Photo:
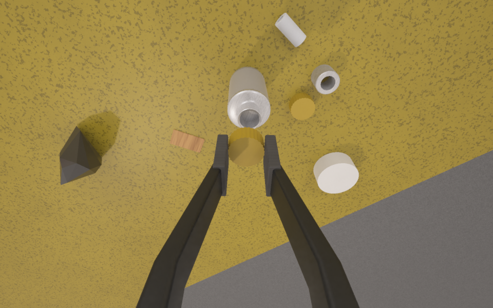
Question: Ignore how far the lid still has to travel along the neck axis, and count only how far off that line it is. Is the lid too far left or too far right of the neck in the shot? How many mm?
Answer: Left, 3.3 mm

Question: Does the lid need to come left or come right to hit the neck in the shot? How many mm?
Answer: Right, 3.3 mm

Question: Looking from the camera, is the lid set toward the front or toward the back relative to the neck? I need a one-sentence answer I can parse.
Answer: It is set toward the back.

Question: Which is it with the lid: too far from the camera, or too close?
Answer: Too far from the camera, 5.4 mm.

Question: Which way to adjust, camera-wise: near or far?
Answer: Near.
